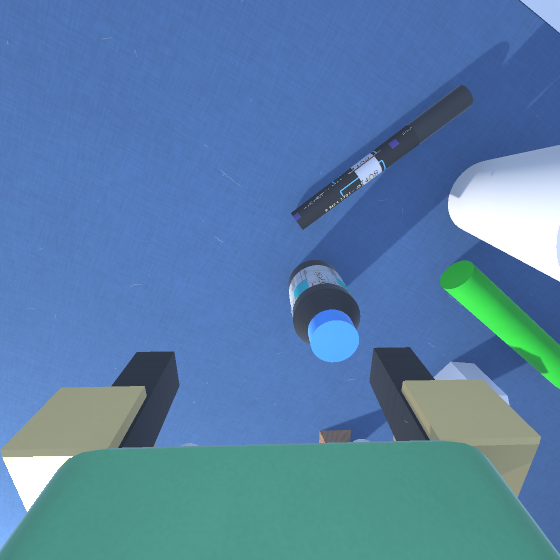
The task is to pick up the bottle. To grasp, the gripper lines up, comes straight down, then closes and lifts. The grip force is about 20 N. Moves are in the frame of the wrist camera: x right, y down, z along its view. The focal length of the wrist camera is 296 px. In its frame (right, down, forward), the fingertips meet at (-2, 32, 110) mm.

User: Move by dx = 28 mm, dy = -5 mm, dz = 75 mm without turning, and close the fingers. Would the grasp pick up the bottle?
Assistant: Yes.

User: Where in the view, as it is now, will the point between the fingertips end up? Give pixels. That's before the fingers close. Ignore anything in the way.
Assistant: (321, 323)

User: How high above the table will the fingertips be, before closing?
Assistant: 74 mm
